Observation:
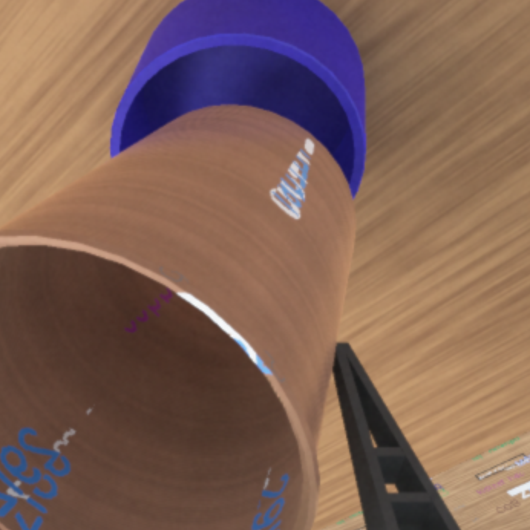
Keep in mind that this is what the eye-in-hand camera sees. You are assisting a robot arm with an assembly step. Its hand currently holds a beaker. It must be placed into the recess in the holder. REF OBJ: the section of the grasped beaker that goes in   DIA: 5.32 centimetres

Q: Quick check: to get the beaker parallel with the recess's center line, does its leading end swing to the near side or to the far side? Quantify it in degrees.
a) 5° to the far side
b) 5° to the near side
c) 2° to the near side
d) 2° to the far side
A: c
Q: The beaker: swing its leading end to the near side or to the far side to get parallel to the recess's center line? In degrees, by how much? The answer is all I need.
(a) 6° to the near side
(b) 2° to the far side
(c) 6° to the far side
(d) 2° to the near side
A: d
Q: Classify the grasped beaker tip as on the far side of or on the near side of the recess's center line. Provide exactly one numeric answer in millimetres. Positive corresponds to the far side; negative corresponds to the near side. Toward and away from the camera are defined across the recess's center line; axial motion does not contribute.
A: 6
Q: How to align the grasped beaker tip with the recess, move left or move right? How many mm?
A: 4 mm left
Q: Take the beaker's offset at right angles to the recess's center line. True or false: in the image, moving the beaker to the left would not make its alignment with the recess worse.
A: True
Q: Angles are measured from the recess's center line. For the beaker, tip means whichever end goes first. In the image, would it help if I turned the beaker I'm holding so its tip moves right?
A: No
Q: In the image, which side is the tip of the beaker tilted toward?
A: Right
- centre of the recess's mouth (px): (233, 160)
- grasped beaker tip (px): (238, 217)
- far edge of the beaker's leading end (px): (219, 308)
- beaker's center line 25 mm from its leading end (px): (202, 271)
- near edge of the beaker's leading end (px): (262, 109)
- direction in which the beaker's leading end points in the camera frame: [0.41, -0.56, 0.72]
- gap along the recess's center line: 15 mm
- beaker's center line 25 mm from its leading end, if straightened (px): (226, 280)
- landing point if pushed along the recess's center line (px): (245, 185)
